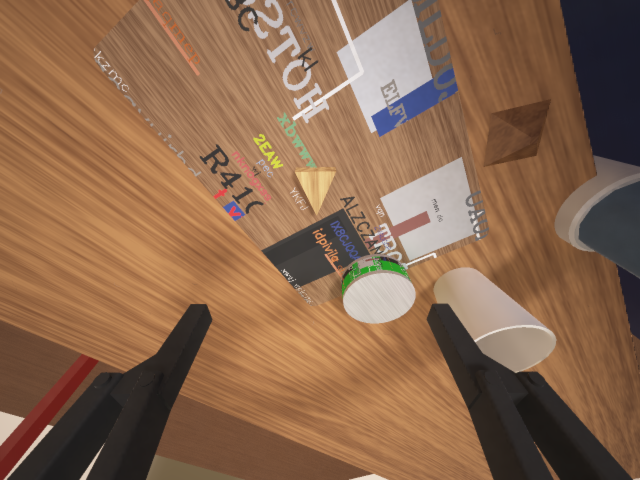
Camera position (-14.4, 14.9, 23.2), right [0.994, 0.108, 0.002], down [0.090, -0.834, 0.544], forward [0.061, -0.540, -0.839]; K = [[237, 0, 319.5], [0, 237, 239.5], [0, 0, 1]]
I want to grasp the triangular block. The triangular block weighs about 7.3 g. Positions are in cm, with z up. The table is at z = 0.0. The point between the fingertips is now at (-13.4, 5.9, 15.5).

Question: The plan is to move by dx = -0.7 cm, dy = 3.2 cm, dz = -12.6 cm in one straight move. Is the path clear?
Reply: Yes.
